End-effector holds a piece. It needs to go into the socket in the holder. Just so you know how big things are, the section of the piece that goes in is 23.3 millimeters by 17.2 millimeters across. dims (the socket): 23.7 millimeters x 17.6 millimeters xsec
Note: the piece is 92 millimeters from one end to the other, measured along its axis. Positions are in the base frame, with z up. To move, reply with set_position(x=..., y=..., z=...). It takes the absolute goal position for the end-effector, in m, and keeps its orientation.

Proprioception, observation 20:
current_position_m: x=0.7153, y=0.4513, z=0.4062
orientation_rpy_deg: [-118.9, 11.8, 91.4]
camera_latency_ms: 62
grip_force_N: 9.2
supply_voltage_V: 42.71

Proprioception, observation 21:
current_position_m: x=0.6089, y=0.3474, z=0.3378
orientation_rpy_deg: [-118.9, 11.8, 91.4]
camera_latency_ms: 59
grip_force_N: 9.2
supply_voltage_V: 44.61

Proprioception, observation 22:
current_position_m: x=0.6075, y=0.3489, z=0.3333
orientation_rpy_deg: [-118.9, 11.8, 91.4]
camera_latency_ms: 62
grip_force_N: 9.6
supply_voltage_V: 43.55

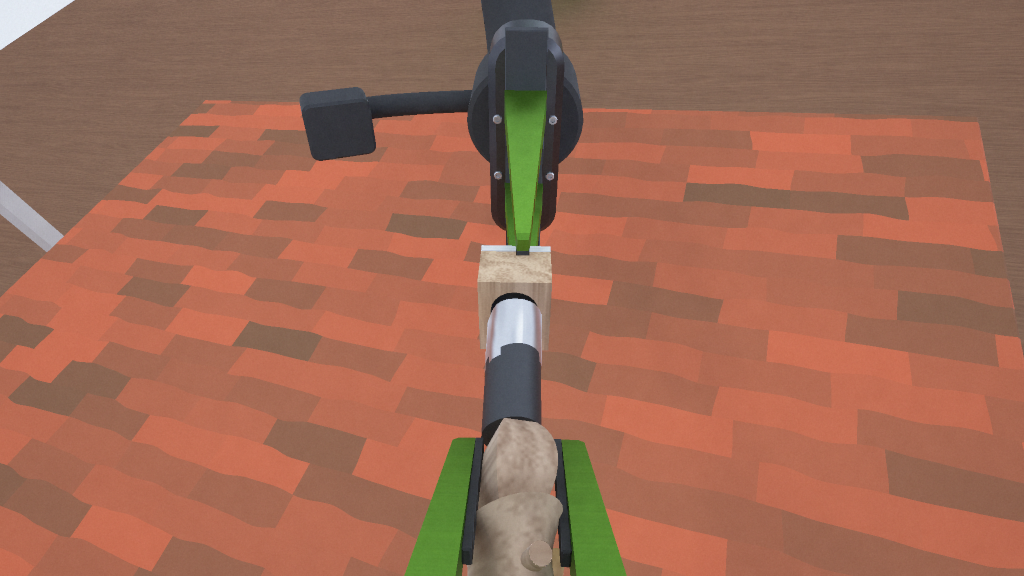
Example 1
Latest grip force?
9.6 N

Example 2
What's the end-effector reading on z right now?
0.3333 m
